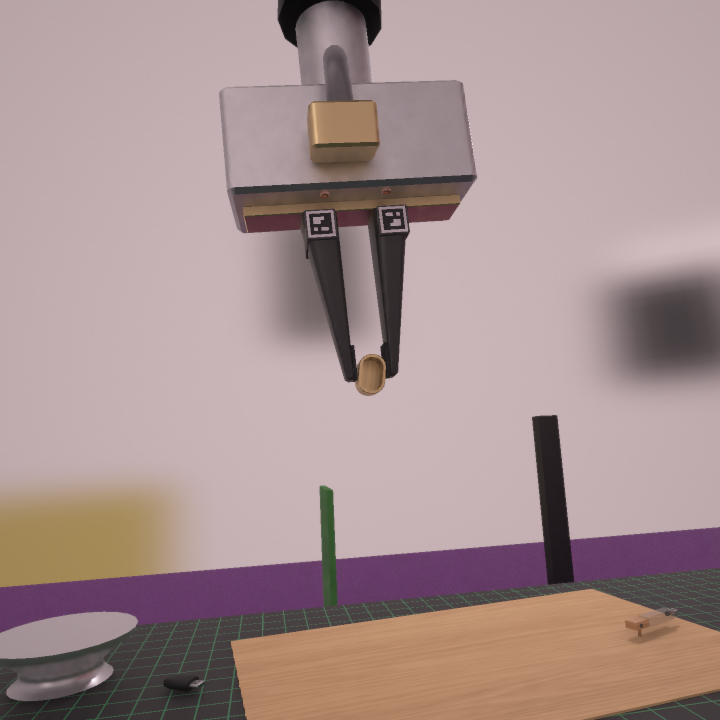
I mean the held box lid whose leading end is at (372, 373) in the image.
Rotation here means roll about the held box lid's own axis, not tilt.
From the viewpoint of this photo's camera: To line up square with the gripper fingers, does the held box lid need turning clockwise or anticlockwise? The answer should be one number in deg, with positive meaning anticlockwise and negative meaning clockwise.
11
